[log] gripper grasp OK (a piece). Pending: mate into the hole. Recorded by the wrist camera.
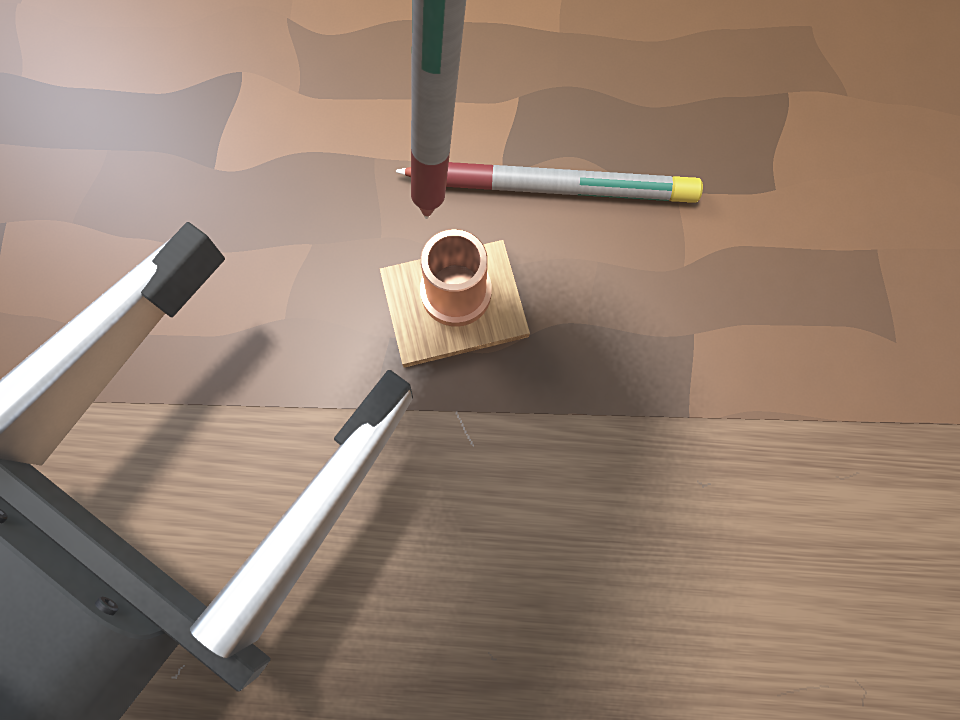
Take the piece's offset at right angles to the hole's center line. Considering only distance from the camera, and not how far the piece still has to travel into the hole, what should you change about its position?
Move it closer to the camera
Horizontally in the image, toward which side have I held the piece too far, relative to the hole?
The left.
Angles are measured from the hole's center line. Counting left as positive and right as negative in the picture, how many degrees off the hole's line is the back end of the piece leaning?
-5°
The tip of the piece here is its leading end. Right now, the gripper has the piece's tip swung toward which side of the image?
Left
